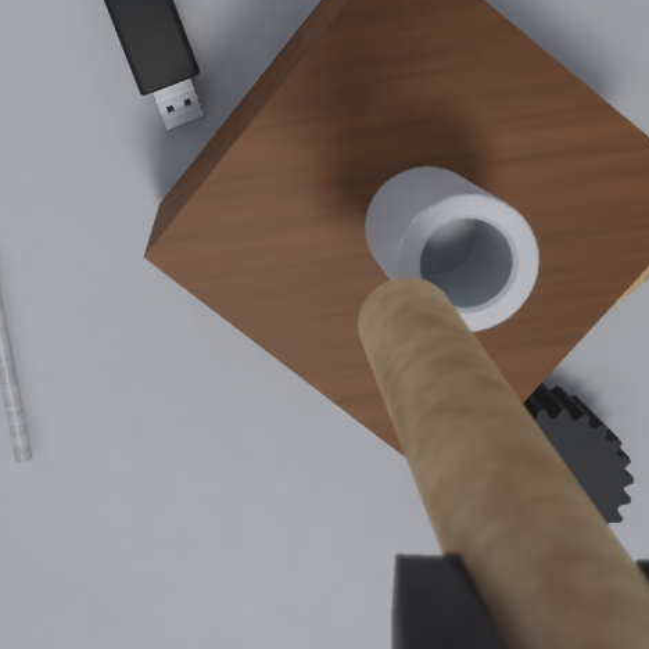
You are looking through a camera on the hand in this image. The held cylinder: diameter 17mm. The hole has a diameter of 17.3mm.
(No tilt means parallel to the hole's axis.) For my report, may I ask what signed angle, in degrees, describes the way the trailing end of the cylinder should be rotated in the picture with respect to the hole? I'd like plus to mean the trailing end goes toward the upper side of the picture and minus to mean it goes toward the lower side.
+3°

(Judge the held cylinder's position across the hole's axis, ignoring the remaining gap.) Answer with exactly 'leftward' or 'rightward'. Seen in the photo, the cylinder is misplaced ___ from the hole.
leftward

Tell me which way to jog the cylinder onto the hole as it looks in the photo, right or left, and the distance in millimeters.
Right, 13.5 millimeters

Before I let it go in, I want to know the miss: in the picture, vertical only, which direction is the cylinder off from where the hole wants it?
Down

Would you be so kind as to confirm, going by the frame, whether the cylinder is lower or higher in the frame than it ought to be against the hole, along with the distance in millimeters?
Lower, 7.7 mm

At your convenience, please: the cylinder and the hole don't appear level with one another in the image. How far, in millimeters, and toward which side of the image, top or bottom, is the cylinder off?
Toward the bottom, 7.7 mm
